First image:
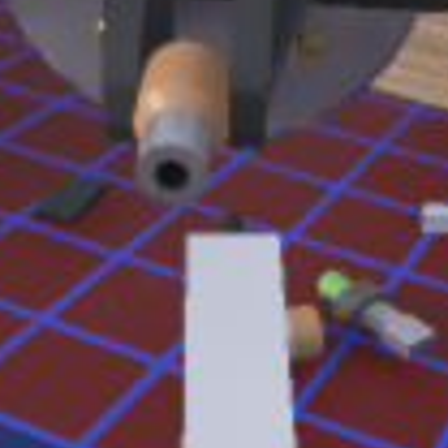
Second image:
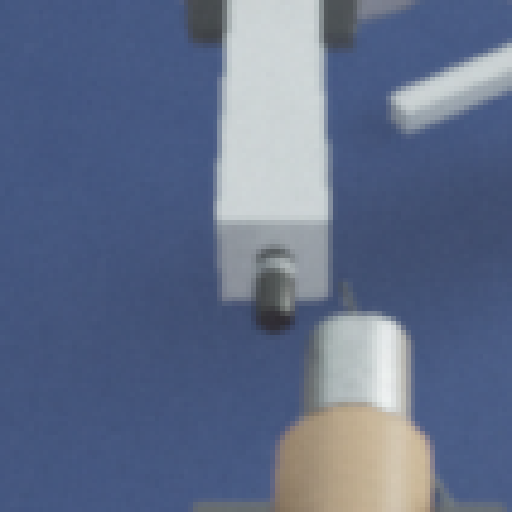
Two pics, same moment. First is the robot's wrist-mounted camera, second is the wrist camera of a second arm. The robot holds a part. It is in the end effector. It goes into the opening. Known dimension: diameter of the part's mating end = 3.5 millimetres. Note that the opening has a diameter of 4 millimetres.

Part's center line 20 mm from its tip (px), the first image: [235, 347]
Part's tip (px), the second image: [274, 320]
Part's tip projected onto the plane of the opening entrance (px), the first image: [234, 197]
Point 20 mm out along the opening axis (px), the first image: [153, 284]
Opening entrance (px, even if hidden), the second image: [357, 348]
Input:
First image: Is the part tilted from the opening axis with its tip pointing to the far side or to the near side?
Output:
Near side
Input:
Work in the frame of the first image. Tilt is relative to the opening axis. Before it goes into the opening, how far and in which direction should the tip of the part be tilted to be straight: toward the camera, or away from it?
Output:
2° away from the camera
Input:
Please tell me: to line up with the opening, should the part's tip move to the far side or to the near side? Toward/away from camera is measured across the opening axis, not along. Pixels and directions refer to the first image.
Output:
Near side
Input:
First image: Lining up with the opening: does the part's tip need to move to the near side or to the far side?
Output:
Near side
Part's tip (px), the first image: [231, 224]
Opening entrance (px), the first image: [172, 175]
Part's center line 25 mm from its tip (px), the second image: [274, 149]
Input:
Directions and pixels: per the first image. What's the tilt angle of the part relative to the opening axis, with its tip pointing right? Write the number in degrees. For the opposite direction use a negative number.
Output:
-5
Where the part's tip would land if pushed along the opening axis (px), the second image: [269, 367]
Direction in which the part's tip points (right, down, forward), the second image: [0.12, 0.65, -0.75]
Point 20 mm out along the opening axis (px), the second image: [363, 190]
